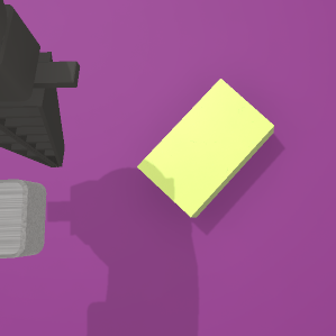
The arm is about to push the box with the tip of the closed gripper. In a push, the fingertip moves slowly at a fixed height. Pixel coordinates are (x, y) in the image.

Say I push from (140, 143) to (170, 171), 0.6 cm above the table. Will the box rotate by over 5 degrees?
Yes
